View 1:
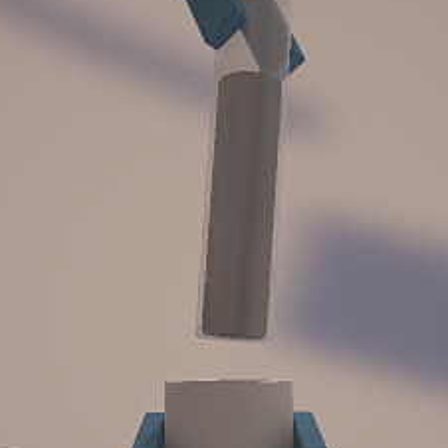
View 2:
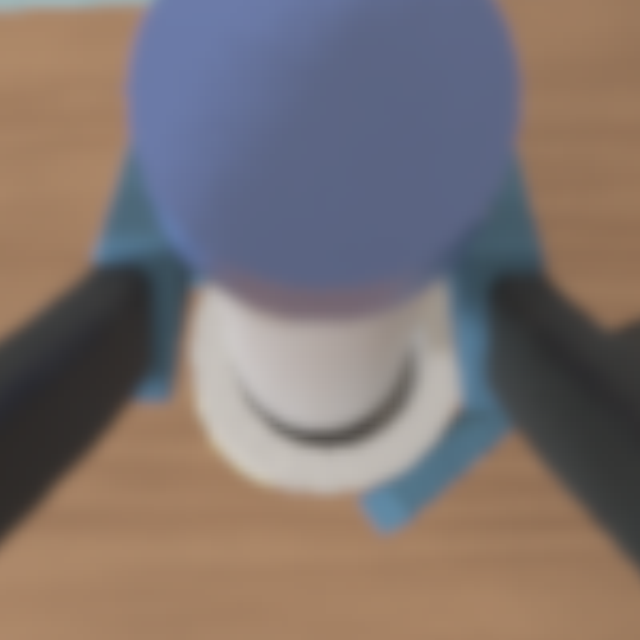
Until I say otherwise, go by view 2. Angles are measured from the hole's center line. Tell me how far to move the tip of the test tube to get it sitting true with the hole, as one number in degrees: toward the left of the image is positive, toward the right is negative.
2.7°

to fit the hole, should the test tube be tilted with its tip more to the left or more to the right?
left

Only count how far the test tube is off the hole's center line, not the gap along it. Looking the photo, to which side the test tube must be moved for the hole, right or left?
Right

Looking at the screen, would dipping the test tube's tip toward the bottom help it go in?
No

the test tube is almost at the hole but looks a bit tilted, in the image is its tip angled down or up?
its tip is angled down.
